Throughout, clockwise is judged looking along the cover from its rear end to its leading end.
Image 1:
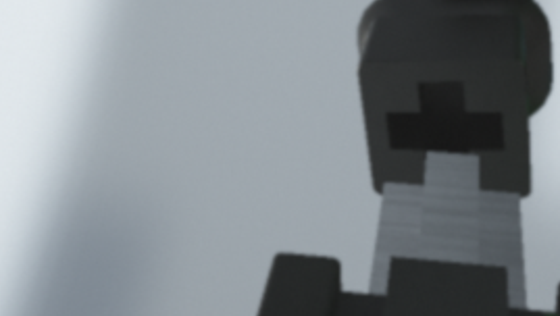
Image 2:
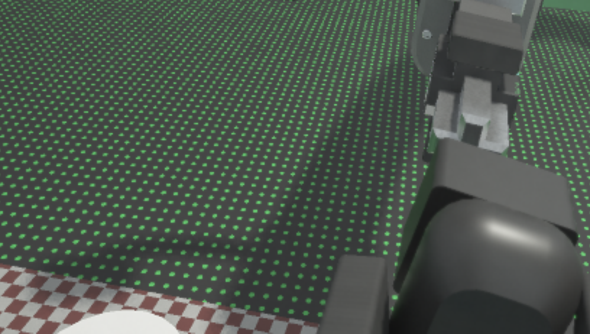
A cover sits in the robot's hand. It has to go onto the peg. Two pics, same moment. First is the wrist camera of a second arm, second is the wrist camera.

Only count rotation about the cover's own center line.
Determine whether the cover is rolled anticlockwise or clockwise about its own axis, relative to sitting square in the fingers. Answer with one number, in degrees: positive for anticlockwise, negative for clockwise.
-19

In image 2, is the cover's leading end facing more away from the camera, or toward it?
Away

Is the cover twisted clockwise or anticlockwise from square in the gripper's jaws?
Clockwise

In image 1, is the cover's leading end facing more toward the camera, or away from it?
Toward
